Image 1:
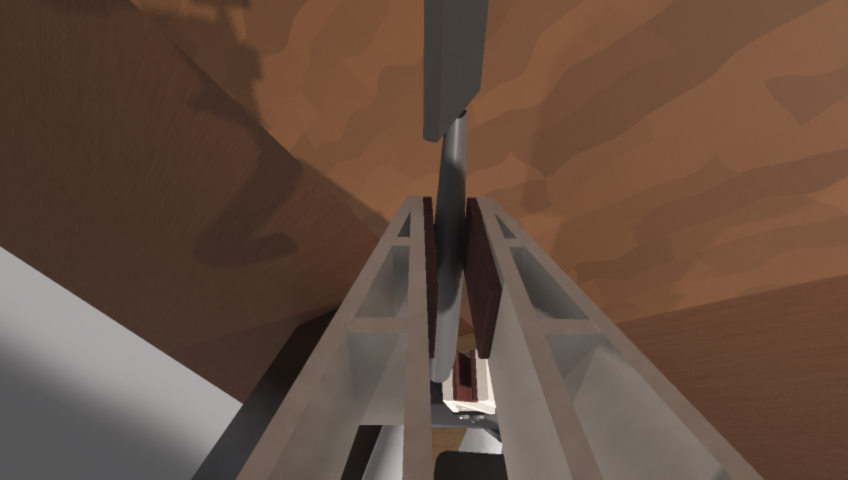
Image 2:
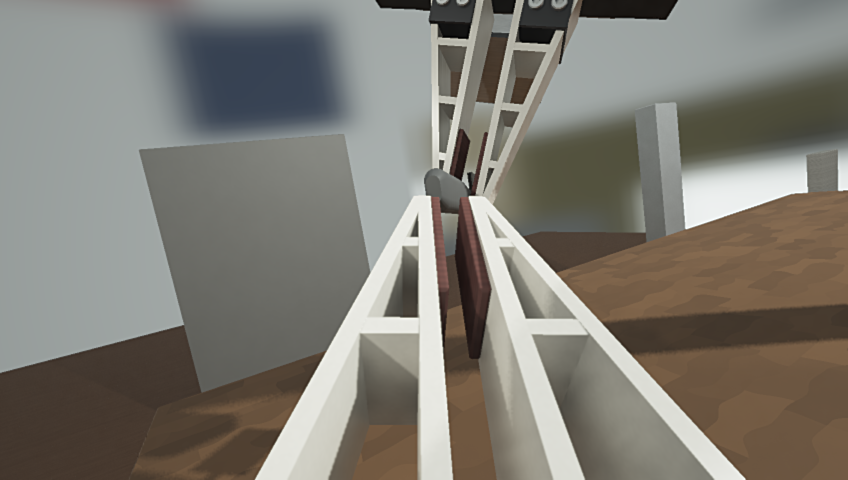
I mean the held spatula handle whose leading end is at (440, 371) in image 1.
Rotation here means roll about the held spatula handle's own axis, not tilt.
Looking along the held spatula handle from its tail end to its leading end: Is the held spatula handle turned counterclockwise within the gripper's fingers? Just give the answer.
No
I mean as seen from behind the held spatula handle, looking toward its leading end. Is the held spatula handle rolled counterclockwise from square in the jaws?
No
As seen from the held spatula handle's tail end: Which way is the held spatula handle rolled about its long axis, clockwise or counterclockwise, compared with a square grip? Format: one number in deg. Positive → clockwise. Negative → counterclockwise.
20
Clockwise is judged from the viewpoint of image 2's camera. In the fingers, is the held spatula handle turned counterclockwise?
Yes
